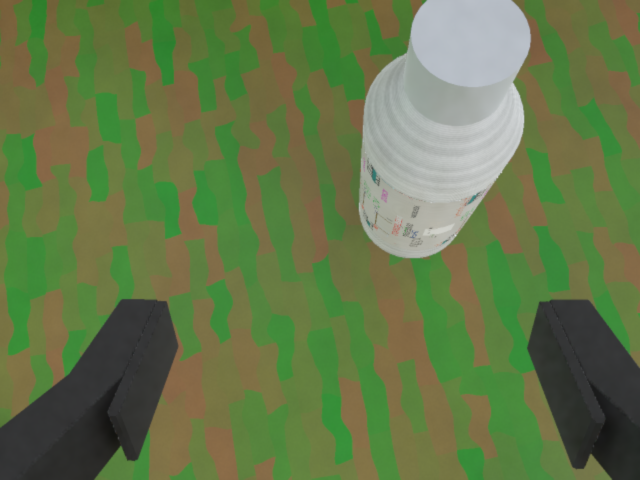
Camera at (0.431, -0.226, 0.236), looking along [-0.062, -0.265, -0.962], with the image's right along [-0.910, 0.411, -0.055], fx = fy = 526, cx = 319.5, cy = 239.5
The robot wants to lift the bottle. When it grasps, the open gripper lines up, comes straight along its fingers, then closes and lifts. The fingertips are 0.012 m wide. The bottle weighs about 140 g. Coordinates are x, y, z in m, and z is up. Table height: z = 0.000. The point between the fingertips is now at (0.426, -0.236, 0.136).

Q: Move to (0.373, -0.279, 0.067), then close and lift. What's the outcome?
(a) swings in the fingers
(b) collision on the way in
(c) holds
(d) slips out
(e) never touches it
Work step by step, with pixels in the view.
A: Open fingertips: (339, 166) and (537, 163)
Their height above the table: 0.067 m
Way in: clear.
The fingers overlap it by 0.026 m from their tips.
Width at the pads: 0.047 m
Once gripped, the pads press on it about 10° from head-on.
Weight: about 140 g
Center of mass: (427, 160)
The pads can hold that.
Answer: c
